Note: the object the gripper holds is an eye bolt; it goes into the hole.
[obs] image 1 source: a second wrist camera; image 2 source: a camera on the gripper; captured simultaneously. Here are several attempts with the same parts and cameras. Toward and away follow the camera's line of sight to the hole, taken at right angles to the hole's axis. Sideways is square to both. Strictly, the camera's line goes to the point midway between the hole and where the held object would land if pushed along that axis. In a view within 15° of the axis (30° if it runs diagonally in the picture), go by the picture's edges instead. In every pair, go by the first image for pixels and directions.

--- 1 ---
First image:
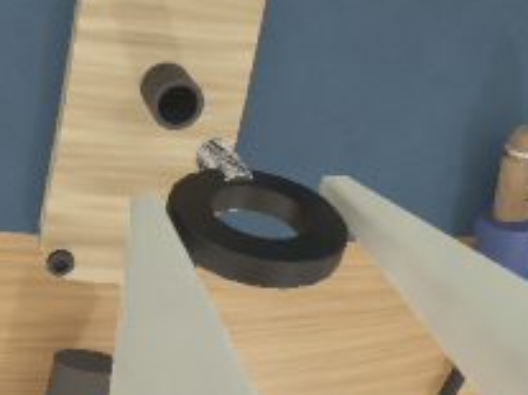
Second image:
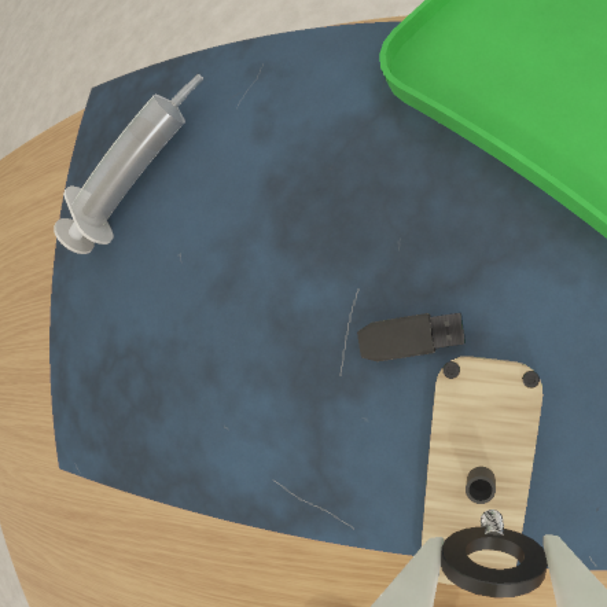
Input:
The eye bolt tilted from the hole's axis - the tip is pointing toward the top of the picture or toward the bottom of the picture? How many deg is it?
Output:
4 deg up
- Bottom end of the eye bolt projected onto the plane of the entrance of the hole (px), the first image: [194, 128]

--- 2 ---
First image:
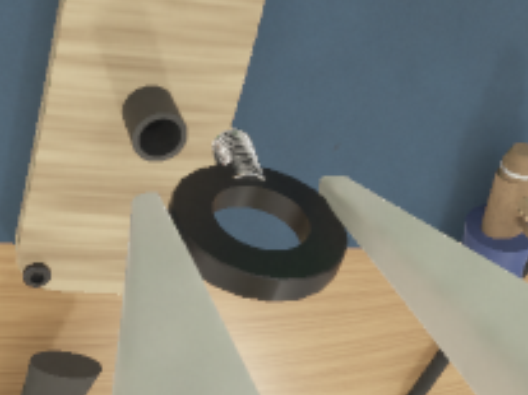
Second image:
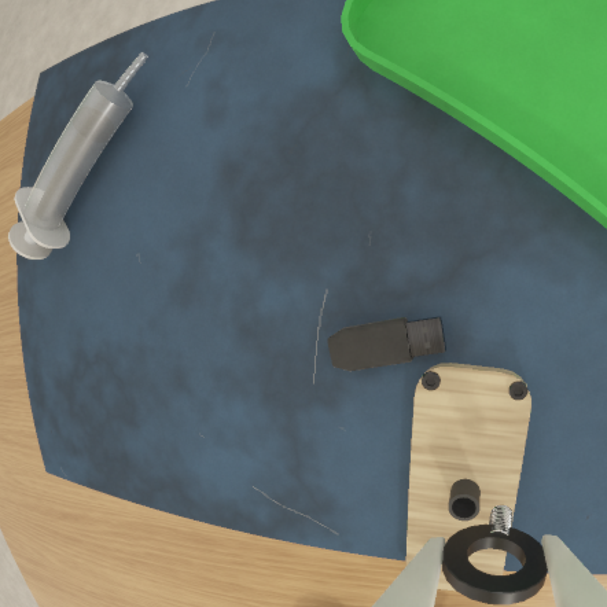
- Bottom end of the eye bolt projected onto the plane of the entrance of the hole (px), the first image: [224, 133]
